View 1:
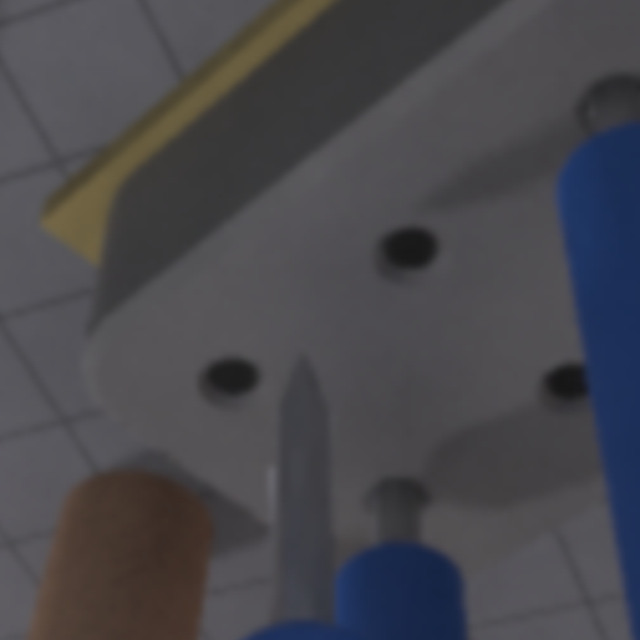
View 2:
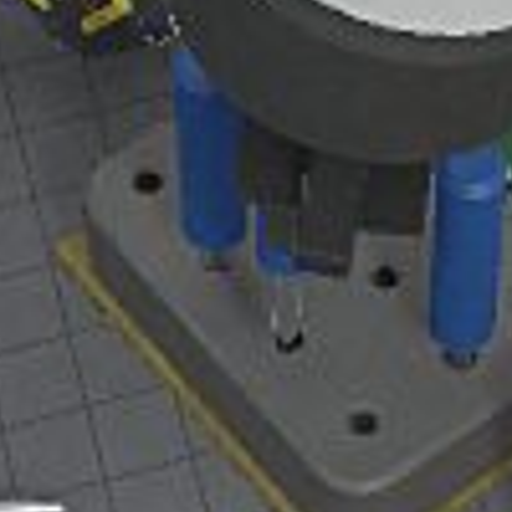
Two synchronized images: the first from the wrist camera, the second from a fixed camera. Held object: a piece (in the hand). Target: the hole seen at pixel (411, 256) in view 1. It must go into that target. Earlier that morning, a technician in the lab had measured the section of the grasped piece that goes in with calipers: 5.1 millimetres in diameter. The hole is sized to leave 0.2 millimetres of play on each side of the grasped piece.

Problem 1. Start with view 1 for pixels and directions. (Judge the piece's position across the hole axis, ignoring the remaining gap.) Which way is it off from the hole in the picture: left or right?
Left

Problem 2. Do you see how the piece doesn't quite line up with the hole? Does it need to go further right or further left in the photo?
It needs to go further right.
